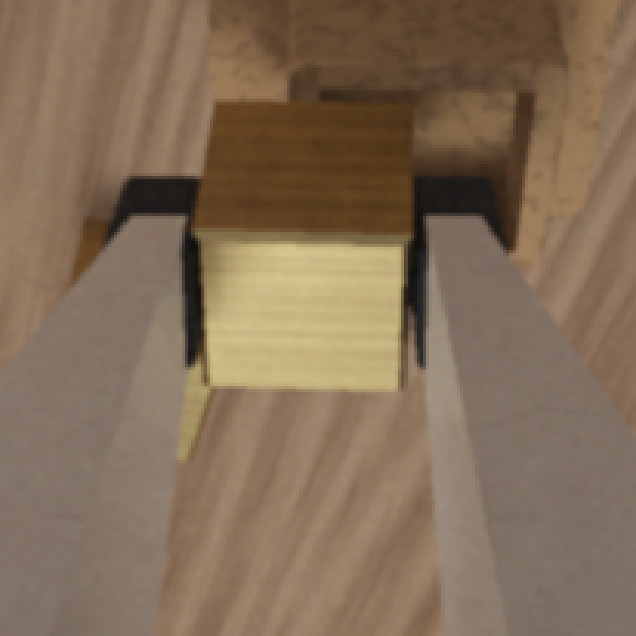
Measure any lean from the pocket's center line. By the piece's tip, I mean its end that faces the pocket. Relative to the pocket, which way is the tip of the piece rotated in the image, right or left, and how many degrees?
Right, 2 degrees
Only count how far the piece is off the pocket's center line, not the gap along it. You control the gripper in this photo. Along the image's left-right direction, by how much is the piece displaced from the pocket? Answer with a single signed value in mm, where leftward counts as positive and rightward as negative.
+12.9 mm
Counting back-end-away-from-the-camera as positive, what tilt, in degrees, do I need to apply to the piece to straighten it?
2 degrees
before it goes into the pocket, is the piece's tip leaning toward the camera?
no
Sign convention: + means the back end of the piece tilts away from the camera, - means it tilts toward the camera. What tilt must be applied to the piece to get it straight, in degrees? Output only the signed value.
+2
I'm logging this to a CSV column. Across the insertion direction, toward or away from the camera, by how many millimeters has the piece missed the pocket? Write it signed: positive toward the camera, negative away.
1.9
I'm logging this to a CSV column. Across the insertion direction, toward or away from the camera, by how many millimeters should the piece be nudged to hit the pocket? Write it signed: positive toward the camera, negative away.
-1.9
